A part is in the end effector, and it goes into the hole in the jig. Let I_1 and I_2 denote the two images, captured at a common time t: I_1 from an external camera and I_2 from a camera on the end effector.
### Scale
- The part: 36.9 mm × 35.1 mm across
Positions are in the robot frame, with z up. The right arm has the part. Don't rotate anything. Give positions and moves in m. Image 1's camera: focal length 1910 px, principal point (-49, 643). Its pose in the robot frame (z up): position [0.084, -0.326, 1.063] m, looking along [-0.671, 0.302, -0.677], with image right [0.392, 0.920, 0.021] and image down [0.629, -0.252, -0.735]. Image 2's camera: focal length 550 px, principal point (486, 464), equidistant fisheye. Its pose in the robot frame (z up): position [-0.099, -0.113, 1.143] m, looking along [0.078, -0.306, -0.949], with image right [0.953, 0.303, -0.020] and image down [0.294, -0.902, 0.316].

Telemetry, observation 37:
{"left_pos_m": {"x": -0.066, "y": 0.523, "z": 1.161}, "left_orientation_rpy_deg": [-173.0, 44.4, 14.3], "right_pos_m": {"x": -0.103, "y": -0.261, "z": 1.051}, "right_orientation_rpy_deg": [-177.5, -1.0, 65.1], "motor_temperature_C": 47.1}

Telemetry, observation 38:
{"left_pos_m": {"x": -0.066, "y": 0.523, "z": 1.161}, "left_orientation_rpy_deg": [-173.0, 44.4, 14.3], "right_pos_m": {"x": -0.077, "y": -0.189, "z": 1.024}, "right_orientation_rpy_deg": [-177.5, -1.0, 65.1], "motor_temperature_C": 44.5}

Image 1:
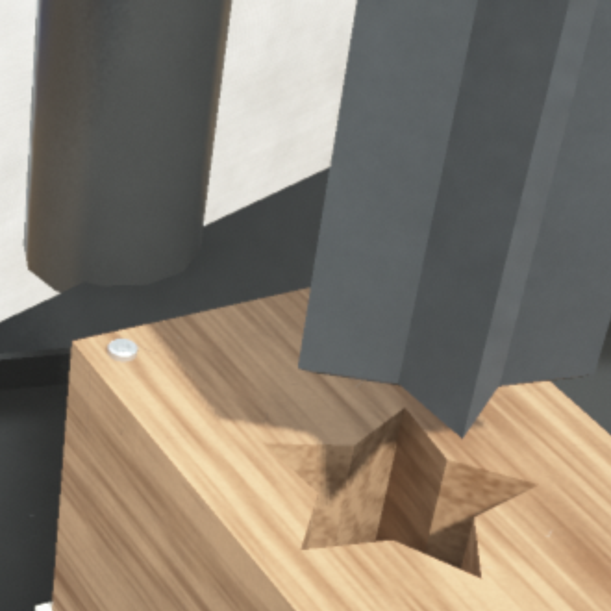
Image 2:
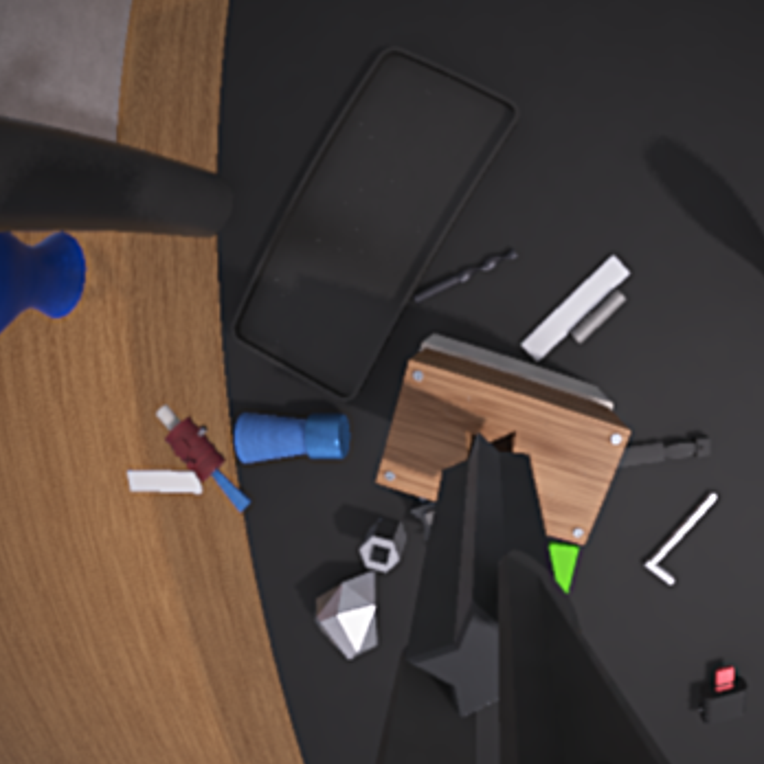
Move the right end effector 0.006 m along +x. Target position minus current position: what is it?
{"x": 0.006, "y": 0.000, "z": 0.000}
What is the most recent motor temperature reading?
44.5 C
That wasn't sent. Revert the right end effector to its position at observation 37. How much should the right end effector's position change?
{"x": -0.026, "y": -0.072, "z": 0.027}
